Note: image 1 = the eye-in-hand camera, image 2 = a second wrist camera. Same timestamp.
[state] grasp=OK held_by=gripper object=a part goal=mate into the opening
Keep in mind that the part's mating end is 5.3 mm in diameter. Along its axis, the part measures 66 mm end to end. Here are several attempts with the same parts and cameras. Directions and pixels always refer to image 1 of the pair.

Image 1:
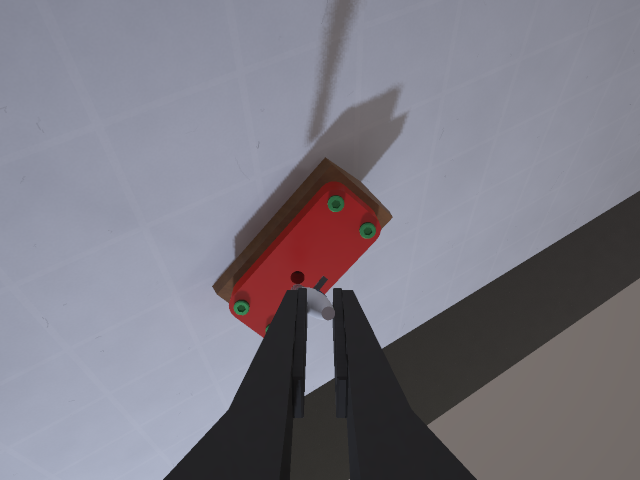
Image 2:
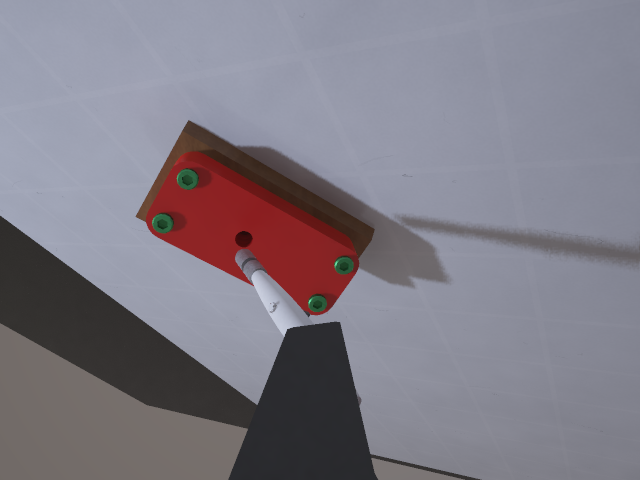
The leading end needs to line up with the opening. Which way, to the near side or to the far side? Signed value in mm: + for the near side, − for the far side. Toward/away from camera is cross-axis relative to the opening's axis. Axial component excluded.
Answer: 0.0
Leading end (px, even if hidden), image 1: (297, 290)
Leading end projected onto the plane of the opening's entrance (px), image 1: (297, 277)

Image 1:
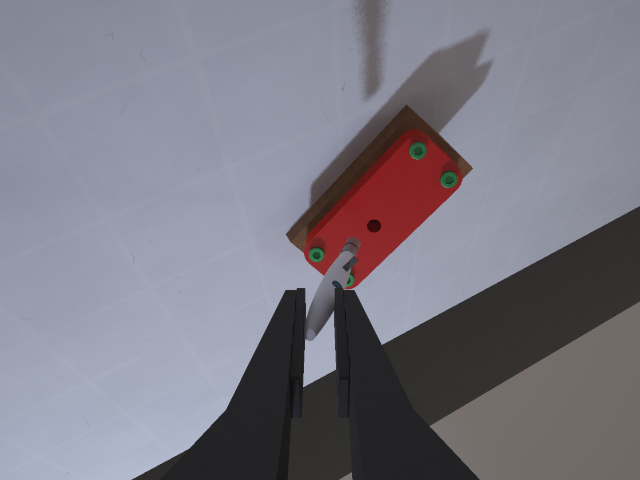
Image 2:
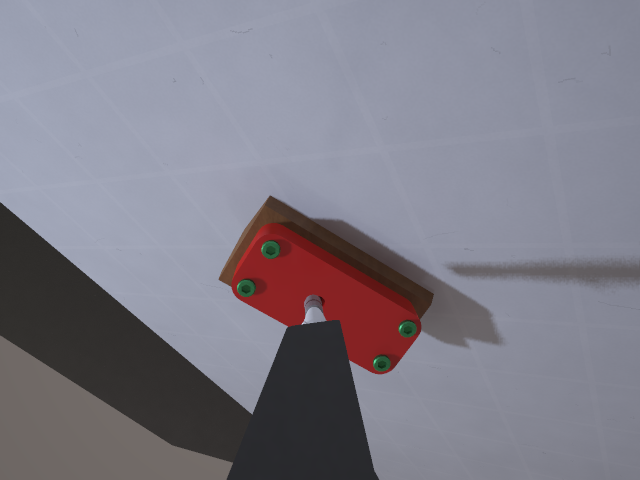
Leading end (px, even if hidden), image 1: (353, 242)
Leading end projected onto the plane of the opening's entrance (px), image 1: (353, 227)

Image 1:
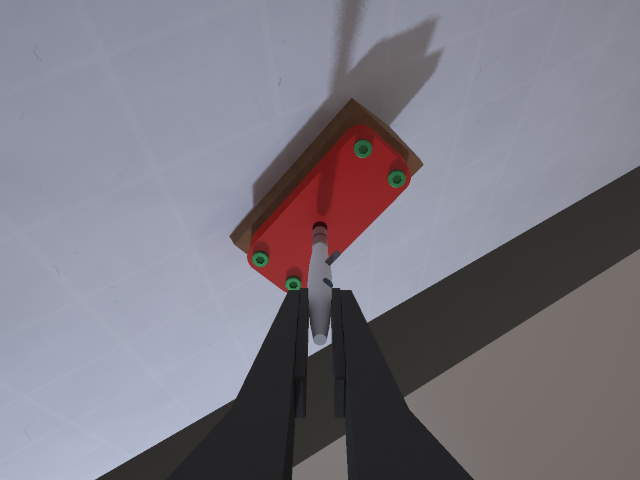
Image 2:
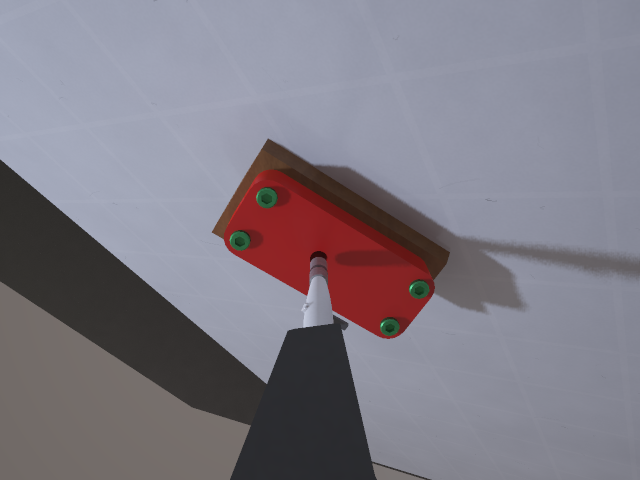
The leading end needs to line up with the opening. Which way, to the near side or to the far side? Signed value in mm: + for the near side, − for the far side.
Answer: 0.0
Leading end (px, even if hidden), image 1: (320, 231)
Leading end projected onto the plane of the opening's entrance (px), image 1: (320, 228)
